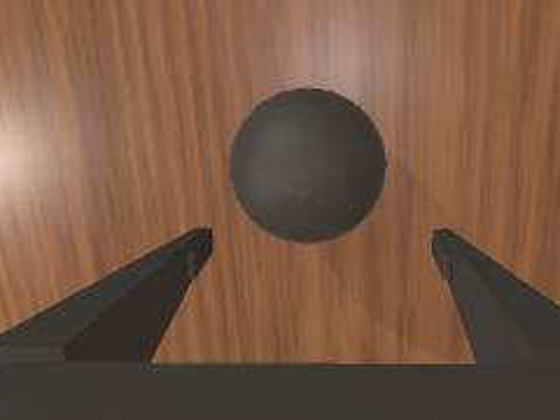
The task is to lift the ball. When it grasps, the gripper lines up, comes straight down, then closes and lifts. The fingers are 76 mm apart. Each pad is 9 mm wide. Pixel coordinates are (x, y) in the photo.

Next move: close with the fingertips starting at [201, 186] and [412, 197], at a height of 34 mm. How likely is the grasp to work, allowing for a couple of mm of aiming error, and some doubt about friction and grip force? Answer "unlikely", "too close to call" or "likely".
likely
